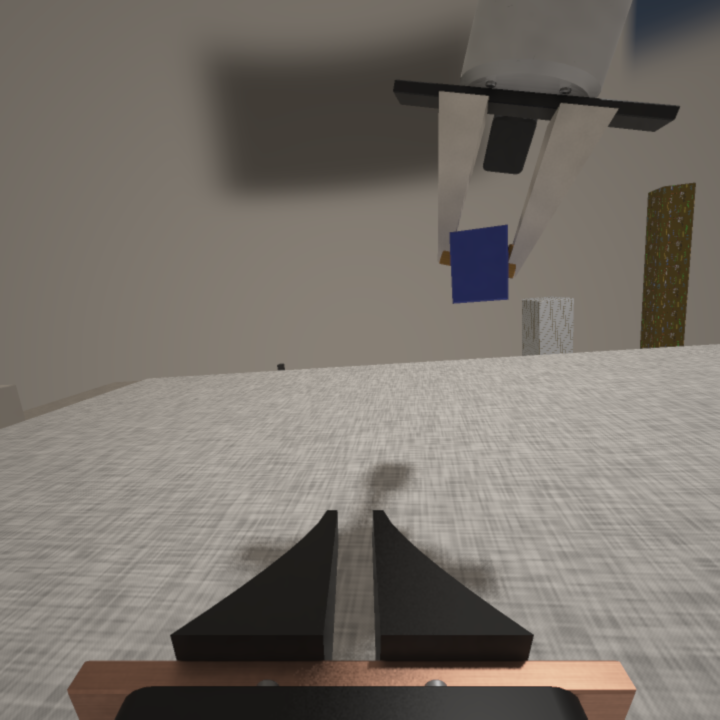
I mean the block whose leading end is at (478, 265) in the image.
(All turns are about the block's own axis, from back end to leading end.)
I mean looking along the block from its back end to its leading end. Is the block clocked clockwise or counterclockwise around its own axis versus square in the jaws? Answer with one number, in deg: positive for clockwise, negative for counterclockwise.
17
